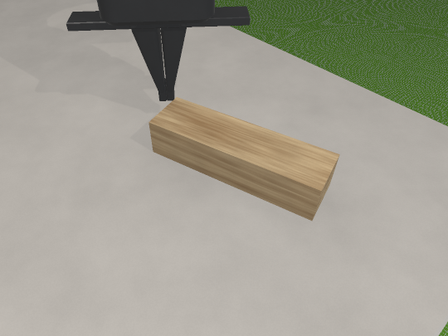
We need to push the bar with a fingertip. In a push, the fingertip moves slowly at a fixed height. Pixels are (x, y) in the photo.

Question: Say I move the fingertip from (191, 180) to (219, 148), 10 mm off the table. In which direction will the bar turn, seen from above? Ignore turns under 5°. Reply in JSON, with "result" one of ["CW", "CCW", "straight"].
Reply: {"result": "CW"}
